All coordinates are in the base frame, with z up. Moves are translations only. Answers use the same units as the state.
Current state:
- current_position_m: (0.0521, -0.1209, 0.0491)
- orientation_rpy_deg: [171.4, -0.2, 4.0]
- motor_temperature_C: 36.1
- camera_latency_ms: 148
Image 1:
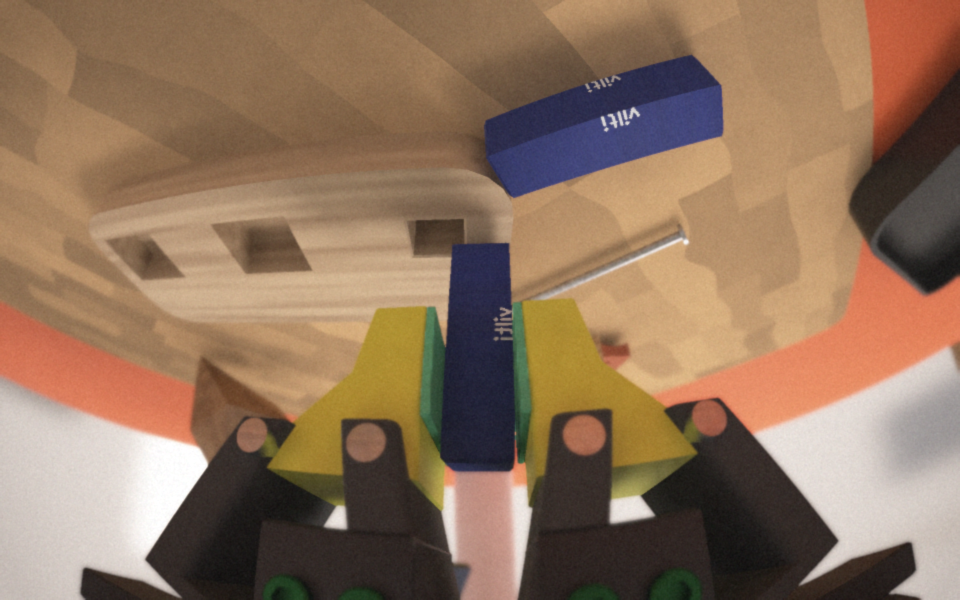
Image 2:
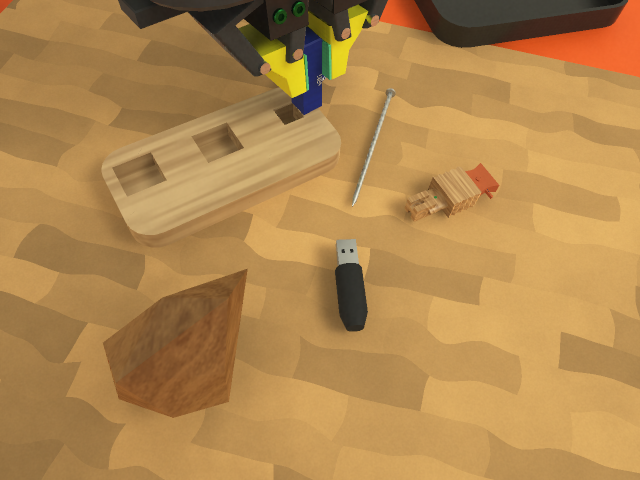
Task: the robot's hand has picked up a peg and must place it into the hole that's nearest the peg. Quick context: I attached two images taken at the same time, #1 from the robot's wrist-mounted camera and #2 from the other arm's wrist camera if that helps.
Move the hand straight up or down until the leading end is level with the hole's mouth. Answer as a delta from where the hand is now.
(0.0000, 0.0000, -0.0032)
